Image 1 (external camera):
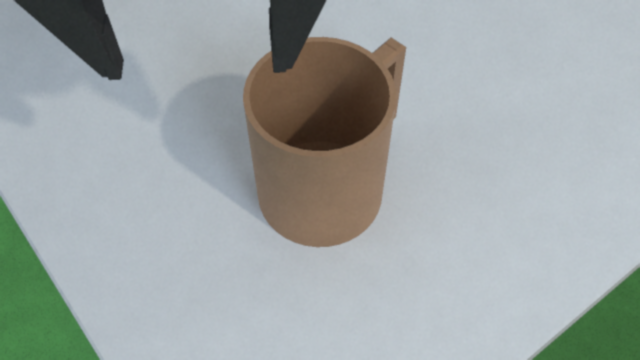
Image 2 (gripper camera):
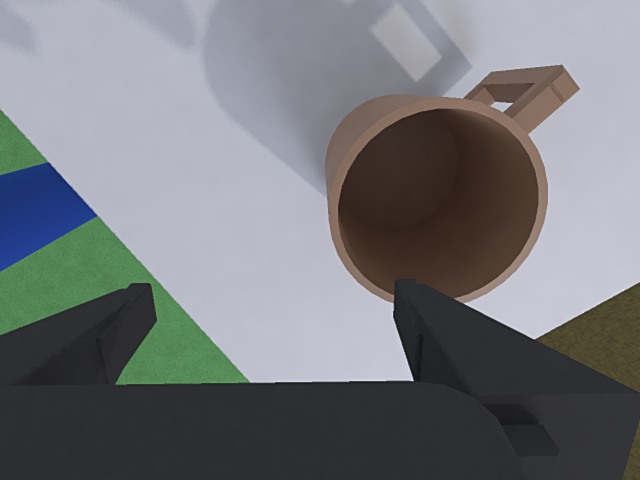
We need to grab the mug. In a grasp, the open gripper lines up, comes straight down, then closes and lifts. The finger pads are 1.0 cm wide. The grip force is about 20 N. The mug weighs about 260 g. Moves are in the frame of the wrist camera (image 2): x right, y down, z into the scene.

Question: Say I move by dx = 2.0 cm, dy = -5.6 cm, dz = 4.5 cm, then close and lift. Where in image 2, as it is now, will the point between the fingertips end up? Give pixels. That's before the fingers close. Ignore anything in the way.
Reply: (335, 146)

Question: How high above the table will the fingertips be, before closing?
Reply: 8.3 cm

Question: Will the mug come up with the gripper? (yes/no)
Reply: yes

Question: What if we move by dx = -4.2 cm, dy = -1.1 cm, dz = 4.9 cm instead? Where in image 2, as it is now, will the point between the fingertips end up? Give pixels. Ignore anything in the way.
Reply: (186, 257)

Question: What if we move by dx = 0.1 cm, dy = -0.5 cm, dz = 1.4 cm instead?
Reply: (281, 279)

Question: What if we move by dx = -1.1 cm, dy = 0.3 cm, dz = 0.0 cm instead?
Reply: (235, 310)

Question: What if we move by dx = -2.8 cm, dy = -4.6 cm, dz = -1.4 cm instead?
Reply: (164, 135)

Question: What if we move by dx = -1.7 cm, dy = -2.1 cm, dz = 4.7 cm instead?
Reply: (244, 232)

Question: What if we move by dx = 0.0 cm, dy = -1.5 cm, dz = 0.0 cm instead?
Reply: (274, 250)

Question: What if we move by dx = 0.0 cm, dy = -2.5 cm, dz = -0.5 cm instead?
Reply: (272, 215)

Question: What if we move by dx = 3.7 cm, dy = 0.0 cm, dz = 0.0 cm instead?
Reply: (399, 300)
